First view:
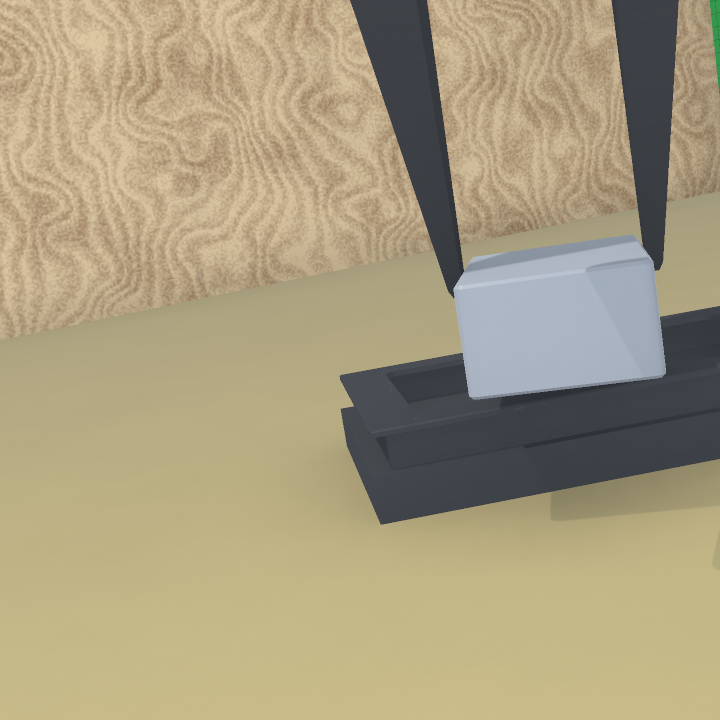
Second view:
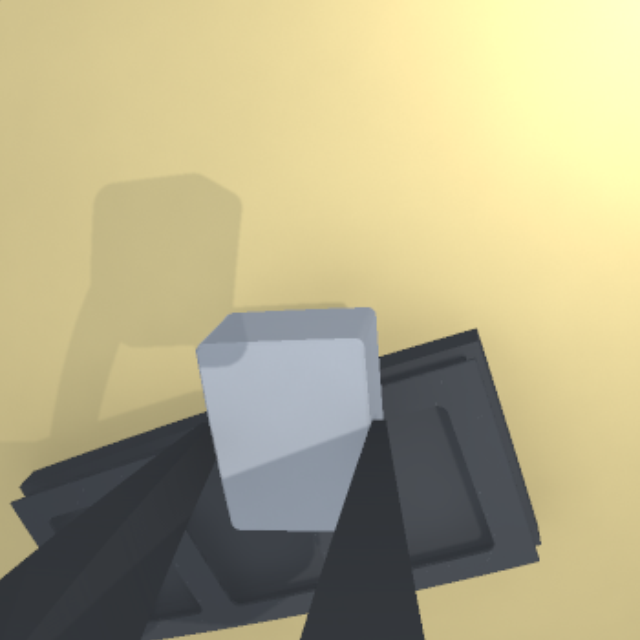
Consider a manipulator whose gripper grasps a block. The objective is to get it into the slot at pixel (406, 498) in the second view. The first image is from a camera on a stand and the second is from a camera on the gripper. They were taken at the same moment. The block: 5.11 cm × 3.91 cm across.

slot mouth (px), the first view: [476, 376]
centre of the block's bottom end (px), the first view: [565, 363]
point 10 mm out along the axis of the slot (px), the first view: [471, 338]
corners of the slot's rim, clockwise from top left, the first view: [384, 373], [527, 346], [586, 381], [415, 412]
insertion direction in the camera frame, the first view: [0.16, 0.97, 0.17]
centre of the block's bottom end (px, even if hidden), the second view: [309, 401]
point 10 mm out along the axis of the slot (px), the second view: [404, 518]
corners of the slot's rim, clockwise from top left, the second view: [308, 442], [444, 403], [496, 549], [374, 578]
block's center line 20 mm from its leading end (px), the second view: [292, 437]
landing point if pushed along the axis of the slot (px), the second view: [315, 387]
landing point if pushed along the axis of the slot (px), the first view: [570, 400]
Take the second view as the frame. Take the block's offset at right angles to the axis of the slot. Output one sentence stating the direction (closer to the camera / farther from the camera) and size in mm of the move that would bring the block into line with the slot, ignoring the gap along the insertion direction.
Move it 28.2 mm farther from the camera.
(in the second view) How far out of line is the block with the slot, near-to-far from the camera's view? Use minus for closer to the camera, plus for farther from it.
-28.2 mm
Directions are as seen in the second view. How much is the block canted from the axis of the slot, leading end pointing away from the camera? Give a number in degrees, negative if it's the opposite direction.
0
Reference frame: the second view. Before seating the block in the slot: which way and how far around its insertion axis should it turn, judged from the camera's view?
counterclockwise 16°
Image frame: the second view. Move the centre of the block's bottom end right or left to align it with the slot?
right
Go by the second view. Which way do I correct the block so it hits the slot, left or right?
right
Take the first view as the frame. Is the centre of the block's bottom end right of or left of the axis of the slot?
right
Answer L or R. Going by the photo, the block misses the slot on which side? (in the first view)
R
